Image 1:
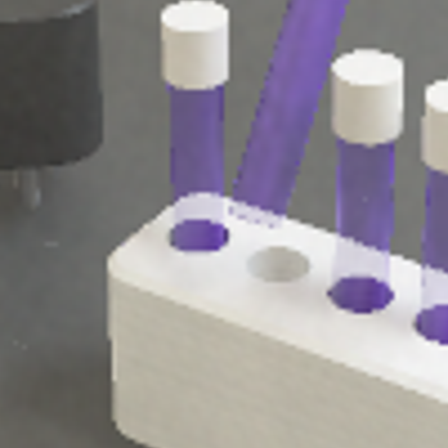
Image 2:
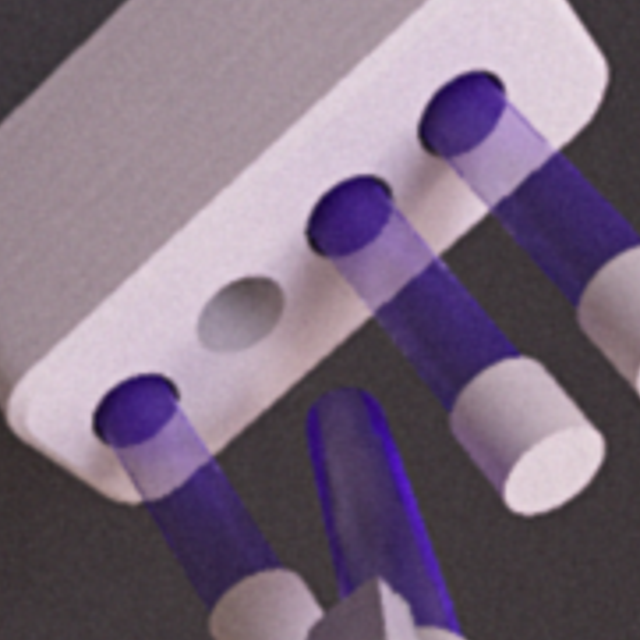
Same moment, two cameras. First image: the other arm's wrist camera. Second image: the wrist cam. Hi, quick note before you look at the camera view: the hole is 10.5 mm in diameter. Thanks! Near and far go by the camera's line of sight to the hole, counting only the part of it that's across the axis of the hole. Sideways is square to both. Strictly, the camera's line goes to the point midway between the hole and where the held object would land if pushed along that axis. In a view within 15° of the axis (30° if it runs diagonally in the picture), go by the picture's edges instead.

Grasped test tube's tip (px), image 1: (253, 222)
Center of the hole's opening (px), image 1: (278, 264)
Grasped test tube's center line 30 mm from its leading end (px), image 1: (308, 35)
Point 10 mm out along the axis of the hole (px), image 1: (278, 212)
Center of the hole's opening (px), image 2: (240, 315)
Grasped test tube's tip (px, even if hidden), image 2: (344, 423)
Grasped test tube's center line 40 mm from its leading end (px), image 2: (386, 570)
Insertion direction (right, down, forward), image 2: [-0.40, -0.68, 0.61]
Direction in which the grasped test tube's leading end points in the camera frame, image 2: [0.00, -0.38, 0.93]
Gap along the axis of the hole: 13.4 mm
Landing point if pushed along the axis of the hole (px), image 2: (289, 346)
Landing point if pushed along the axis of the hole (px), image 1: (253, 293)
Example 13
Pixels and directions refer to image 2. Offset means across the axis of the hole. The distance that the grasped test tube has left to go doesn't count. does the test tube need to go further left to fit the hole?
yes
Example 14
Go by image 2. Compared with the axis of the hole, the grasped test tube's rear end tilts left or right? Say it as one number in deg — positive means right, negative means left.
-6.7
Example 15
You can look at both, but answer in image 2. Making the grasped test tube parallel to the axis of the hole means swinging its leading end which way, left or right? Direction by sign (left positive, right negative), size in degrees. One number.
6.7
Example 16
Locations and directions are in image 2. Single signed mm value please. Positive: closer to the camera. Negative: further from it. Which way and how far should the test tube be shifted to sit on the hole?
8.6
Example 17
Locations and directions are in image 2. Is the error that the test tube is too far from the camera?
Yes
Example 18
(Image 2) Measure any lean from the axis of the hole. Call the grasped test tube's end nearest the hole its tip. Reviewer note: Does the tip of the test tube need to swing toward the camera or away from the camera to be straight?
The tip needs to swing 33.8° toward the camera.
